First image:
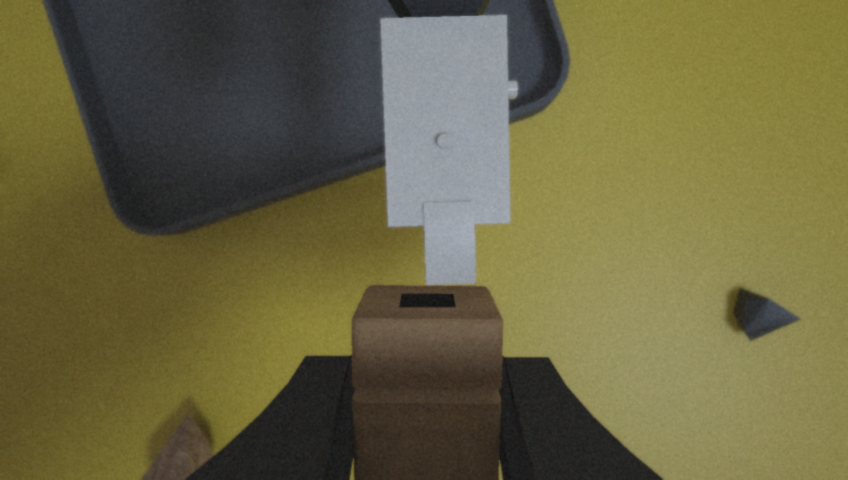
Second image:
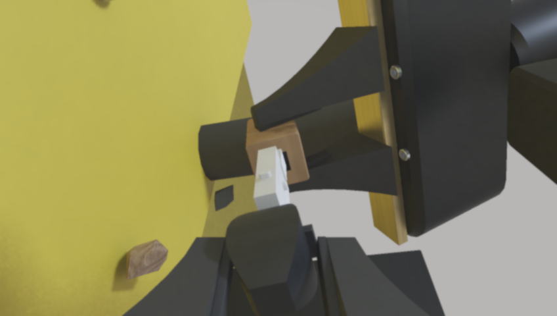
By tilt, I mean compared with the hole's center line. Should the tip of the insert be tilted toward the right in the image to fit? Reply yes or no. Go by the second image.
no
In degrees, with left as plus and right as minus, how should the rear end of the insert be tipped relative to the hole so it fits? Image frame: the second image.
-3°
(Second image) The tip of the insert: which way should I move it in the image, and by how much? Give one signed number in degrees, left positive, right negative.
3°
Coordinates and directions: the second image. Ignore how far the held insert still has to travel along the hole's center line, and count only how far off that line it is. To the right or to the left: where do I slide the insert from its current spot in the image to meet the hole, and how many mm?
To the right, 1.3 mm
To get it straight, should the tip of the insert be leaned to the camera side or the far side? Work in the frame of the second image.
Lean it 3° to the far side.
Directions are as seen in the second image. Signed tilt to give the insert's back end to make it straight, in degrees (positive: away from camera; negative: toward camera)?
-3°
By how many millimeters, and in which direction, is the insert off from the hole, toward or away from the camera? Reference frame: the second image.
3.0 mm toward the camera
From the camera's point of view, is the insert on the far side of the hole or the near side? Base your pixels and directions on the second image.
The near side
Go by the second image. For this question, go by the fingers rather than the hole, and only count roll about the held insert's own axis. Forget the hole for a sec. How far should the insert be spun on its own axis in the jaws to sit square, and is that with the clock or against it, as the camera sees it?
15 degrees with the clock
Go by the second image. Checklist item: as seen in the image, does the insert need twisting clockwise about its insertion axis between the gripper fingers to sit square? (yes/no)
Yes
